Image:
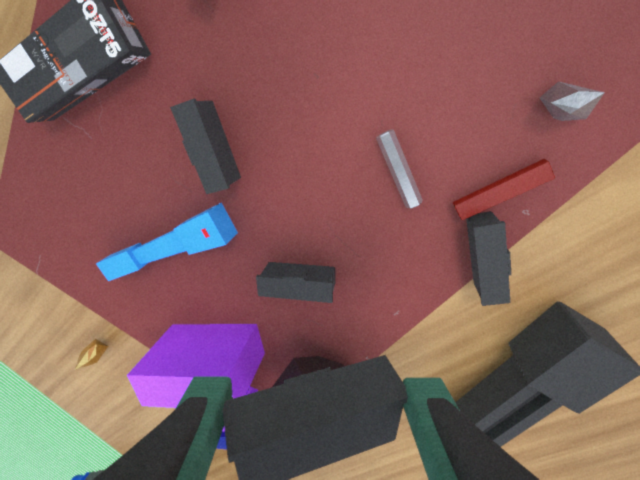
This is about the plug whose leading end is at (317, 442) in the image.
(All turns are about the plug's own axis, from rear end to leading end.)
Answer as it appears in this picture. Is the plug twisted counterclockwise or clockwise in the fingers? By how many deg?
Counterclockwise, 19°

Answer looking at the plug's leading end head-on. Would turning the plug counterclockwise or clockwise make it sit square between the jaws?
Counterclockwise
